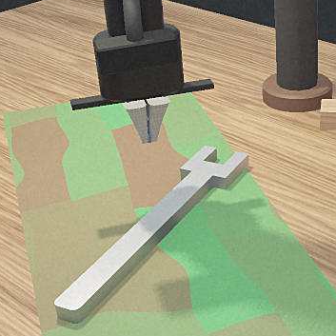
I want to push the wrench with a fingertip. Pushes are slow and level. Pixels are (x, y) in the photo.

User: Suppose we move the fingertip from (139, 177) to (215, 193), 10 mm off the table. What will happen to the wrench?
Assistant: It slides, and turns clockwise by about 20° (seen from above).
